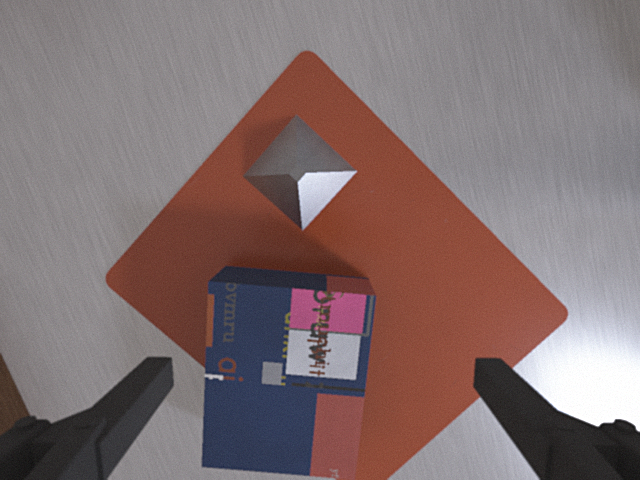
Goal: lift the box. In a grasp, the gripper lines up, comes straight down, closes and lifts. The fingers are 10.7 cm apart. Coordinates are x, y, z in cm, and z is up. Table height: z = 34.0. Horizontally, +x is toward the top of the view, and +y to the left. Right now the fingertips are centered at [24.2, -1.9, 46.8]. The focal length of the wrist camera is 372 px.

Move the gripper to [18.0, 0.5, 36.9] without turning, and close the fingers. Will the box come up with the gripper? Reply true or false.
true

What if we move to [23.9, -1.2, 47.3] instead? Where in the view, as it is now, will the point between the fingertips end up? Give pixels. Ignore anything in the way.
[300, 384]

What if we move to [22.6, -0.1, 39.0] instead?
[290, 327]

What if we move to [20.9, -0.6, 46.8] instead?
[286, 452]

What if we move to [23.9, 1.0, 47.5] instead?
[237, 388]
